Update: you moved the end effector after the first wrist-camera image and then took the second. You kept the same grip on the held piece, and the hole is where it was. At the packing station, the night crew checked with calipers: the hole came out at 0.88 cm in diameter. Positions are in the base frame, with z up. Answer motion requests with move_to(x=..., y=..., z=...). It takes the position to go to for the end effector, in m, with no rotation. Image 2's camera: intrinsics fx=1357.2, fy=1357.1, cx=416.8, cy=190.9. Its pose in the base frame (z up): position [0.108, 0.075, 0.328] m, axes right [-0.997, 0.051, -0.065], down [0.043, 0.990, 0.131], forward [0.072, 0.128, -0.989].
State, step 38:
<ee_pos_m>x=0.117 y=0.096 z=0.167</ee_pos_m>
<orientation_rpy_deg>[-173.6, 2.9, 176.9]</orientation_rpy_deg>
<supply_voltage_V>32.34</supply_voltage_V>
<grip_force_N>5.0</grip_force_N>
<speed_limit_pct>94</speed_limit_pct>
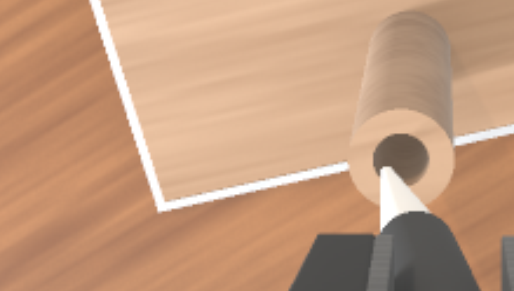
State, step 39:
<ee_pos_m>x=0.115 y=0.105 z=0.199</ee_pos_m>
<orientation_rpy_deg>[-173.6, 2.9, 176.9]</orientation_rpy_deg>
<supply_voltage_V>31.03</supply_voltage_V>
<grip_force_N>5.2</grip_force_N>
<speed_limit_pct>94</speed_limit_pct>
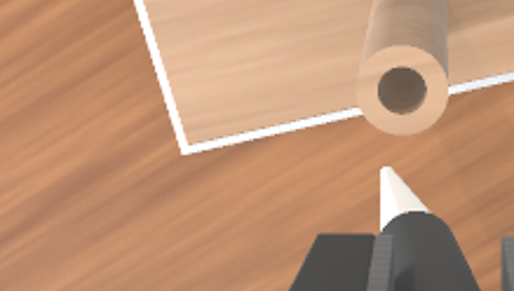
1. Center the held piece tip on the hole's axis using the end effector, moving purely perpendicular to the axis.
move_to(x=0.114, y=0.105, z=0.199)
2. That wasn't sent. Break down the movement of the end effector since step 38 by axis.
x=-0.002 y=0.009 z=0.032
